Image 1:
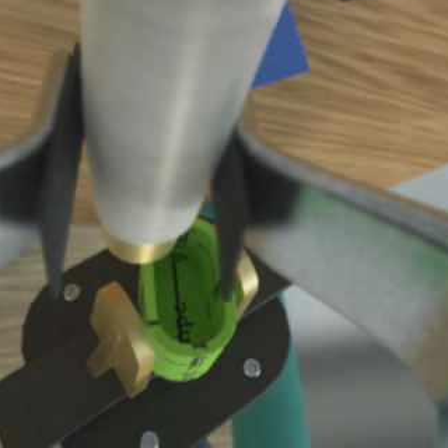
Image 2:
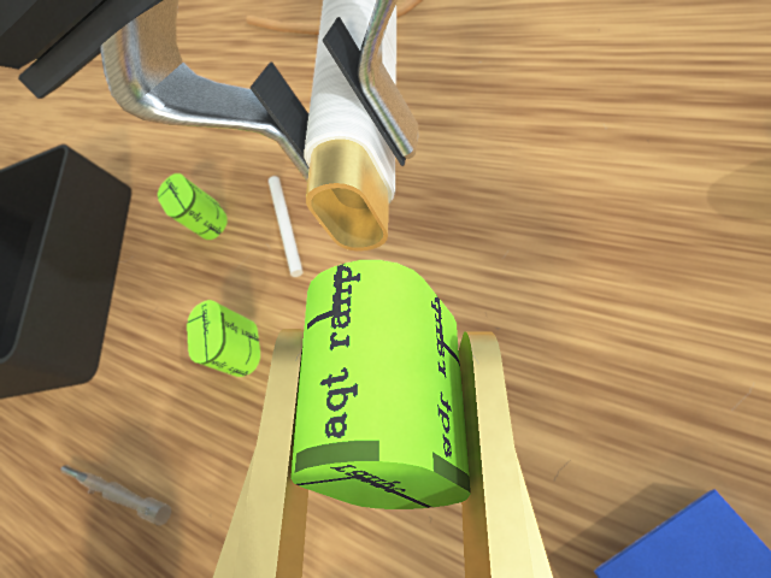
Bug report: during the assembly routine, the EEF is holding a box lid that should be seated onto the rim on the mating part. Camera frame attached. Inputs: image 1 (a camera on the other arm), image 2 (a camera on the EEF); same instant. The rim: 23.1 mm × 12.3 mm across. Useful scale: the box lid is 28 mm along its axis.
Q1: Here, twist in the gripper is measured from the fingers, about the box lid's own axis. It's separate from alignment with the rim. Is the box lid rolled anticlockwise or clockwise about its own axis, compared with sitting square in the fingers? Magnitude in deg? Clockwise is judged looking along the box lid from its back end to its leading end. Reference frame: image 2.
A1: 27.2° anticlockwise
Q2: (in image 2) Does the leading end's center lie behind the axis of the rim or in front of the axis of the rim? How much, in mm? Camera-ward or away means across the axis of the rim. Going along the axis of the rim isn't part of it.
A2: 12 mm in front
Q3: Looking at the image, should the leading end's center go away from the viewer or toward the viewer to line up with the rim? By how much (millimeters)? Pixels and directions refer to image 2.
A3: 12 mm away
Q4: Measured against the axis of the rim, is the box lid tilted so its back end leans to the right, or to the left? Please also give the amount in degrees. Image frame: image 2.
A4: 1.0° right
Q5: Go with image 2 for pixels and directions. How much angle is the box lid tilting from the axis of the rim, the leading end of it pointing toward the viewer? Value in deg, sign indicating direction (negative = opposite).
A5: -2.9
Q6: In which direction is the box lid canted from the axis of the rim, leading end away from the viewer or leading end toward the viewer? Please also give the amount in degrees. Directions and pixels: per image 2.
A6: 2.9° away
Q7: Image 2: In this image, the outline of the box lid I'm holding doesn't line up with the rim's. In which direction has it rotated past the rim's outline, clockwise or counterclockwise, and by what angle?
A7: Counterclockwise, 6.9°.
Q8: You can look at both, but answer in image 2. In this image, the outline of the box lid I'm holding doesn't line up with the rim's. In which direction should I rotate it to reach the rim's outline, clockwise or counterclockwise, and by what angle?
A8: Clockwise, 6.9°.
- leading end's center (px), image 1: [188, 280]
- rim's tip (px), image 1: [133, 195]
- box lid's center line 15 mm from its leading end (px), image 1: [181, 302]
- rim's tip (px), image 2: [348, 220]
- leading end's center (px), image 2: [385, 310]
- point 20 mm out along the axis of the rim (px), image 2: [343, 305]
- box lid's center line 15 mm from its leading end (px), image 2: [386, 399]
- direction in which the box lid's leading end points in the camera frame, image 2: [0.00, -0.84, 0.54]
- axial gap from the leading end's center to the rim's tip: 27 mm
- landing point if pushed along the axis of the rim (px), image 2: [387, 181]
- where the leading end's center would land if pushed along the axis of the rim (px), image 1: [212, 232]
